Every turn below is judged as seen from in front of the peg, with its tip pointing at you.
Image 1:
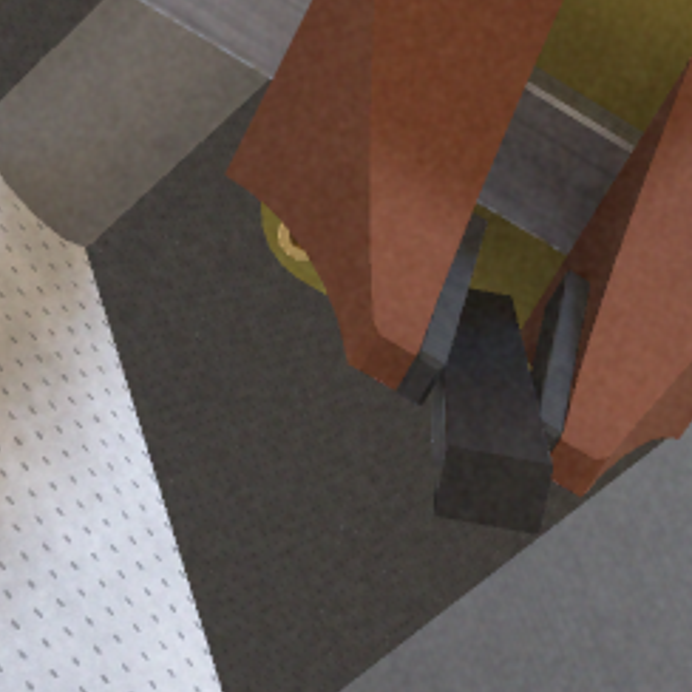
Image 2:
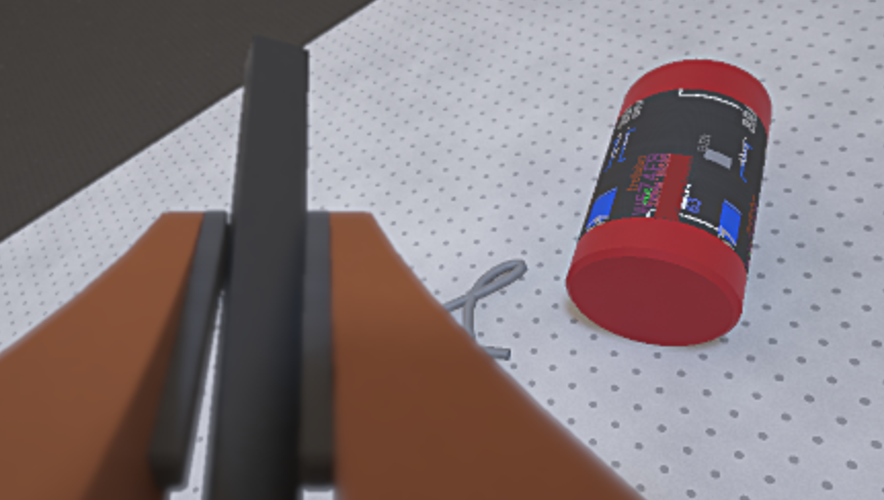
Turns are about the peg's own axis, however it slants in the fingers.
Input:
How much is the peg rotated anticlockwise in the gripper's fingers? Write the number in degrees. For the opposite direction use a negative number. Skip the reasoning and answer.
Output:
19.1

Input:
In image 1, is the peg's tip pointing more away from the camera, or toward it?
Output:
toward

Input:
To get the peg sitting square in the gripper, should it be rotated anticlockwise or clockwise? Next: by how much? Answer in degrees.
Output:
19.1° clockwise
